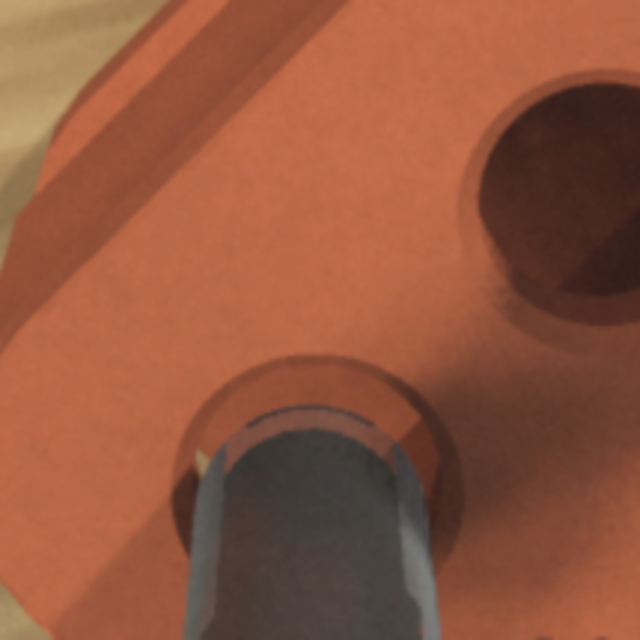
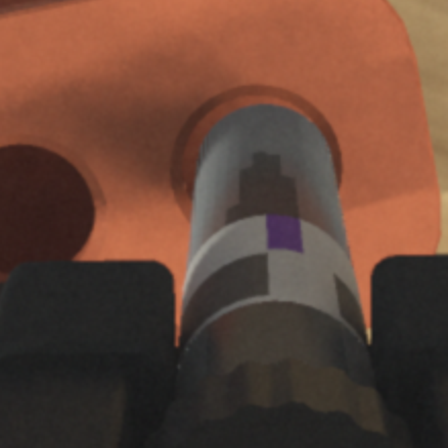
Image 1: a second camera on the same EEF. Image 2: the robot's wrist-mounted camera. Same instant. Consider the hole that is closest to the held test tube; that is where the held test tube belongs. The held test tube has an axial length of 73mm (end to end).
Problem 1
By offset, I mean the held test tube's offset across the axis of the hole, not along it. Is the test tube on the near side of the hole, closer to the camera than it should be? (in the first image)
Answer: No
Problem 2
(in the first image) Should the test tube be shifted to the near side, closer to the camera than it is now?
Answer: Yes
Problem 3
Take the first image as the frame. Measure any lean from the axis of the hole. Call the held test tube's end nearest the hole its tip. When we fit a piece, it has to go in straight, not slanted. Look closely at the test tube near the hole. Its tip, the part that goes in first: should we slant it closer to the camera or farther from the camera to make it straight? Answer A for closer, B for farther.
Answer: A
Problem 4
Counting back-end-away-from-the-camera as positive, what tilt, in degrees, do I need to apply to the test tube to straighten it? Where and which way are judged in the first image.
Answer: 5 degrees
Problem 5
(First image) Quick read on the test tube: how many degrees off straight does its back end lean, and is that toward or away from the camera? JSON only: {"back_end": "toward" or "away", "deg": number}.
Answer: {"back_end": "toward", "deg": 5}
